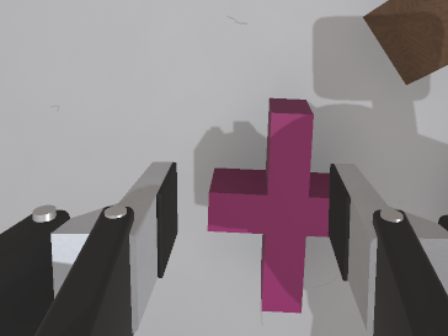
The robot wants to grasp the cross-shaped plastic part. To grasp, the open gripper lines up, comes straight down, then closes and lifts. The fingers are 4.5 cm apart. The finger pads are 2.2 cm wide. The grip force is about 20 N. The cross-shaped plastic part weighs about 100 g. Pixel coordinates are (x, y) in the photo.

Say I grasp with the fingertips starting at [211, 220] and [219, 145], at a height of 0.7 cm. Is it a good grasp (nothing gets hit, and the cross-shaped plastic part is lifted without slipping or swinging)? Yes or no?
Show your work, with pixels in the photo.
Way in: clear.
The fingers overlap it by 2.6 cm from their tips.
Width at the pads: 2.0 cm
Once gripped, the pads press on it head-on.
Weight: about 100 g
Center of mass: [284, 201], 3.7 cm horizontally from the middle of where it's gripped
The pads can hold that.
Answer: Yes
